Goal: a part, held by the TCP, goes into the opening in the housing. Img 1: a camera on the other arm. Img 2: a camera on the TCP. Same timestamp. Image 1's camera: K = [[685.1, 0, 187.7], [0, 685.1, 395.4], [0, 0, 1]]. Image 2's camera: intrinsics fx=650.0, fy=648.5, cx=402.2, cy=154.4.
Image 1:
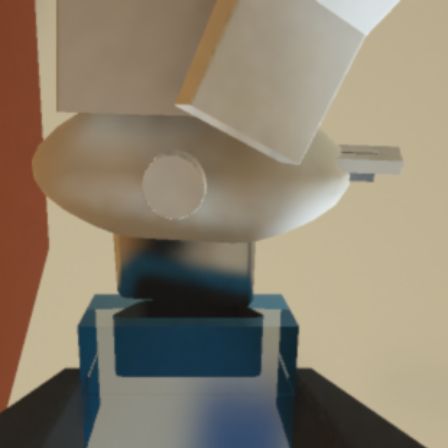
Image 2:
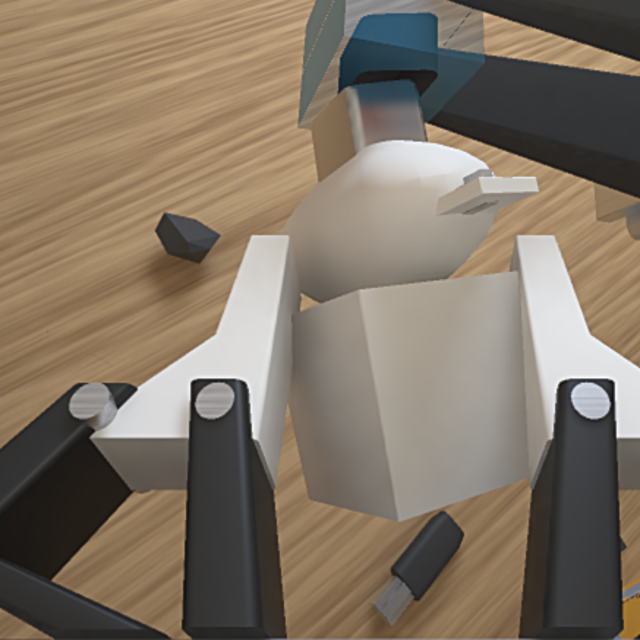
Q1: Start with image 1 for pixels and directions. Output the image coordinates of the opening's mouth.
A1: (188, 308)
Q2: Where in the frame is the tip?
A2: (188, 290)
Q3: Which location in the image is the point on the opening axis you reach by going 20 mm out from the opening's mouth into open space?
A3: (188, 193)
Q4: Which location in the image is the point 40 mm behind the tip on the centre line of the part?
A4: (186, 51)
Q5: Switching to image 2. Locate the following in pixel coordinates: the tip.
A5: (355, 106)
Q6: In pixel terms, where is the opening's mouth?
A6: (380, 99)
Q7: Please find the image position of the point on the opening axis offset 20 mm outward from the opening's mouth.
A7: (377, 206)
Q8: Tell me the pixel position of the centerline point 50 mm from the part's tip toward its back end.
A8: (404, 408)
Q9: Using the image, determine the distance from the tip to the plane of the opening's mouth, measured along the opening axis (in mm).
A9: 2 mm
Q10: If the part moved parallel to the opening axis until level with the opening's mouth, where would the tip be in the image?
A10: (355, 94)
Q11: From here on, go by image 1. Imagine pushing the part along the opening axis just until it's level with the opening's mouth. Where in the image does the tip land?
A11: (188, 302)
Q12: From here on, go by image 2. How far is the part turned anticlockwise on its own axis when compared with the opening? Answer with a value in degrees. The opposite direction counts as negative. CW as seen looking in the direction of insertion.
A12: -11
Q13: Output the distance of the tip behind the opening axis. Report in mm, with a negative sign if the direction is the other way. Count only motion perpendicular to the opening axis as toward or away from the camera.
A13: -1
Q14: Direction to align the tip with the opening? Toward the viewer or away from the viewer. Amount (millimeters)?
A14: Away, 1 mm
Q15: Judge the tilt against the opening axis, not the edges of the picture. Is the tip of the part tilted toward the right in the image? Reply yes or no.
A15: no
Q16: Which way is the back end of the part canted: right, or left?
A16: It's canted right.
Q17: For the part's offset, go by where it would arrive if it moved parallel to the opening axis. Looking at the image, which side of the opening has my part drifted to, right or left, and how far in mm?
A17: Left, 4 mm
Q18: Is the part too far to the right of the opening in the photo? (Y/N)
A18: N
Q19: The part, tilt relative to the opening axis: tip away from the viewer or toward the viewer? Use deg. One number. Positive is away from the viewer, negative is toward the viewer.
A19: -4
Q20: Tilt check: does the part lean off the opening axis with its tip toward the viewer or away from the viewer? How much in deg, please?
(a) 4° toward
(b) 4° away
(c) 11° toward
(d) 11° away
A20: a
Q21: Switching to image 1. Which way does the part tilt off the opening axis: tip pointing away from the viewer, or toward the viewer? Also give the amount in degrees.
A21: Away, 12°
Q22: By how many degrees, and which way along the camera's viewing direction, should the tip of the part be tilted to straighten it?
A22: 12° toward the camera
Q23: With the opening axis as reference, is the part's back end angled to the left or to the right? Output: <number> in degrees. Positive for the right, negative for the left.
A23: -1
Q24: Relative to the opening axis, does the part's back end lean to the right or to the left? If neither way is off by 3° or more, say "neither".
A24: neither
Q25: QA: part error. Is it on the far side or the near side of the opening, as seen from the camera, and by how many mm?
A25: Far side, 5 mm
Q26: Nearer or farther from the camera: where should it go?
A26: nearer
